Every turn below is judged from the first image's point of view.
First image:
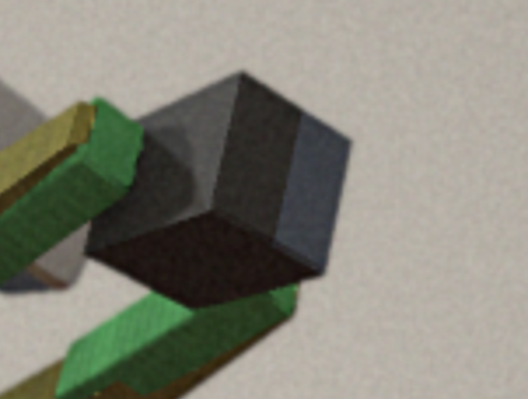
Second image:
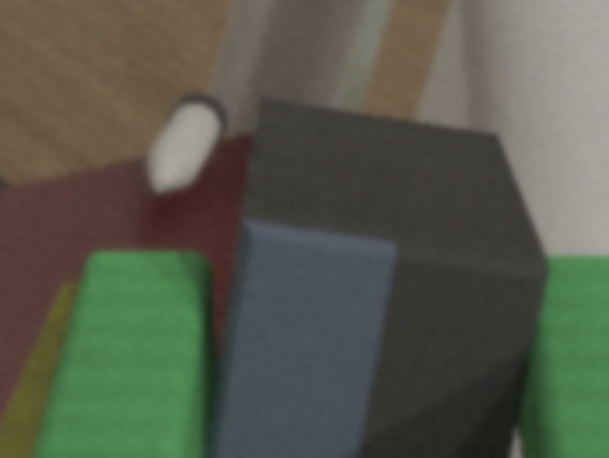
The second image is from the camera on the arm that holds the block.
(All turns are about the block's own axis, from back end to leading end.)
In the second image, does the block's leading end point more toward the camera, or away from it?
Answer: Away
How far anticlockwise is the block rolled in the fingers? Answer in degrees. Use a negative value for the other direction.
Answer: 9
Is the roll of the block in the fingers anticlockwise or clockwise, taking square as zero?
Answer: Anticlockwise
